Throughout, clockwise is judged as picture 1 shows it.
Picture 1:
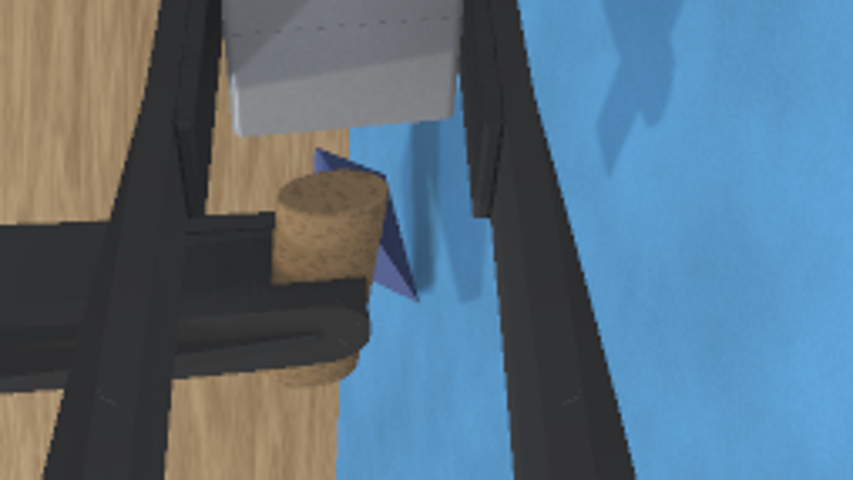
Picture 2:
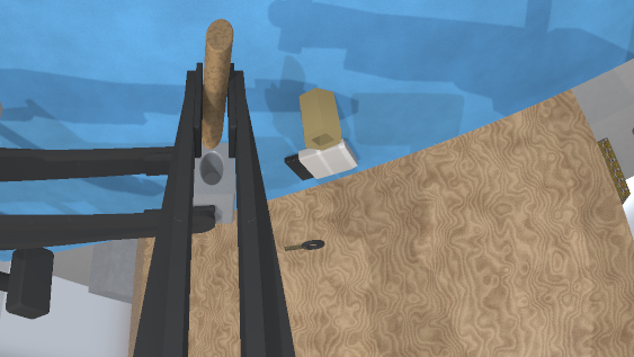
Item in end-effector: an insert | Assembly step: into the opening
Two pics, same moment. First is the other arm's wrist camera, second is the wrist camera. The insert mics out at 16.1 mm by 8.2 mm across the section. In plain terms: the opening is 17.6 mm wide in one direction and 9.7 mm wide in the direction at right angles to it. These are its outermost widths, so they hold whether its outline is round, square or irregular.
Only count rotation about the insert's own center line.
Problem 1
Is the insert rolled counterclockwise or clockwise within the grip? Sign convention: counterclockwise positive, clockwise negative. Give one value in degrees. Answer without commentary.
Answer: +6.5
